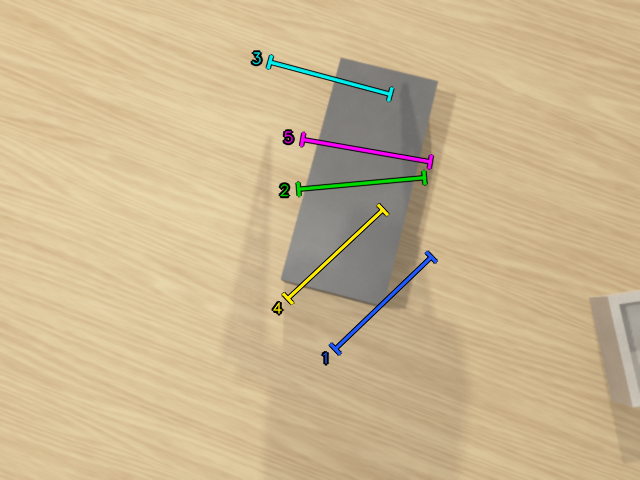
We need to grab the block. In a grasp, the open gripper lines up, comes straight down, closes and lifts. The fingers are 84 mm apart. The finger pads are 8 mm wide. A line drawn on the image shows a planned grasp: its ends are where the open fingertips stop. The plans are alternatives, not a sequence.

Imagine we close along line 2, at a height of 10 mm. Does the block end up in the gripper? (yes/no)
yes

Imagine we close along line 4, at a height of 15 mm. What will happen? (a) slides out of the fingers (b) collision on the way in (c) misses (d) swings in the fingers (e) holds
b

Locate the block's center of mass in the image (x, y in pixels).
(359, 184)

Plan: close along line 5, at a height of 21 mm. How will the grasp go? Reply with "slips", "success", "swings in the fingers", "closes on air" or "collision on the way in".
success
